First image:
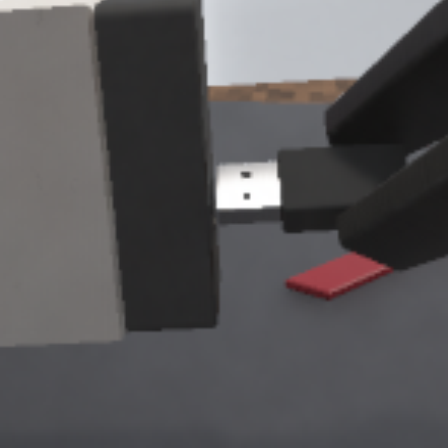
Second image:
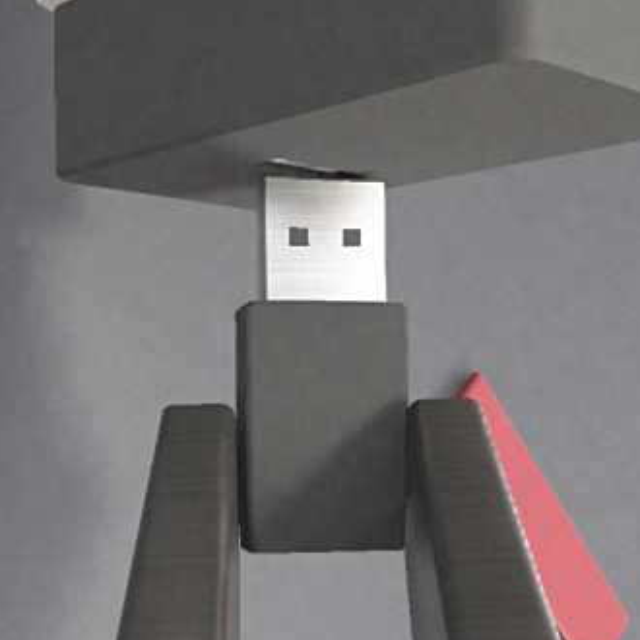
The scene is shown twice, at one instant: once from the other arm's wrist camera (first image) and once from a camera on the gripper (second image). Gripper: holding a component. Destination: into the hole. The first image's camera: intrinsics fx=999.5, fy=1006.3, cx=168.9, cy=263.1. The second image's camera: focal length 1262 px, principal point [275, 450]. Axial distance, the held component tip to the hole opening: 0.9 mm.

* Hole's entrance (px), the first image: [212, 197]
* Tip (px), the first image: [217, 194]
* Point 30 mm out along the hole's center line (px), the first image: [371, 188]
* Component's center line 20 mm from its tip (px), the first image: [321, 188]
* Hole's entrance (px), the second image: [306, 171]
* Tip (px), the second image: [320, 182]
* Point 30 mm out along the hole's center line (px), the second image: [308, 478]
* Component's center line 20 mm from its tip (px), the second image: [320, 385]
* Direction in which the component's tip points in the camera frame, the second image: [0.00, -1.00, -0.02]
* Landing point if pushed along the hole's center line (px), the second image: [320, 173]
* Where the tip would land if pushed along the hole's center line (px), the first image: [213, 195]

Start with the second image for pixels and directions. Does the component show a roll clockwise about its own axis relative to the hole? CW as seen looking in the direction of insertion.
No

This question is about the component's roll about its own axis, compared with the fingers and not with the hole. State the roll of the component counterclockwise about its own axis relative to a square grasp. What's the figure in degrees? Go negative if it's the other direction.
-11.6

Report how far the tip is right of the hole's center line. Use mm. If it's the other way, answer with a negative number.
1.3

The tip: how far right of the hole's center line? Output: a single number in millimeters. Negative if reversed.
1.3

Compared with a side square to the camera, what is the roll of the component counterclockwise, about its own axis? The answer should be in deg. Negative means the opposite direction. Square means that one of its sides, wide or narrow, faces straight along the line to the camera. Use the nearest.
-13.3

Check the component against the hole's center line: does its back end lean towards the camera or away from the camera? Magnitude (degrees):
0.0°

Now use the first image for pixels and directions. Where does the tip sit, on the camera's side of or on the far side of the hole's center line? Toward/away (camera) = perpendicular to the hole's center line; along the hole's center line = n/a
Far side

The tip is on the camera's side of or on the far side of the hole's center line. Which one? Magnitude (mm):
1.7 mm to the far side
